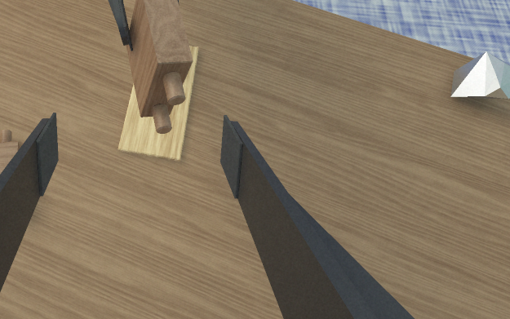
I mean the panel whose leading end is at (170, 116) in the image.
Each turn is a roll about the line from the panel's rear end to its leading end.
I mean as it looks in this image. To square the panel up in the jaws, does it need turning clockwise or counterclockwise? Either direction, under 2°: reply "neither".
counterclockwise
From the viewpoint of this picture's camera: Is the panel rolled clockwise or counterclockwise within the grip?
clockwise
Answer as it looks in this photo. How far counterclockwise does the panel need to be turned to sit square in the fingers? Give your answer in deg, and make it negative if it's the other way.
18
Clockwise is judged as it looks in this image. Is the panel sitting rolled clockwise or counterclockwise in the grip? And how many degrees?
18° clockwise
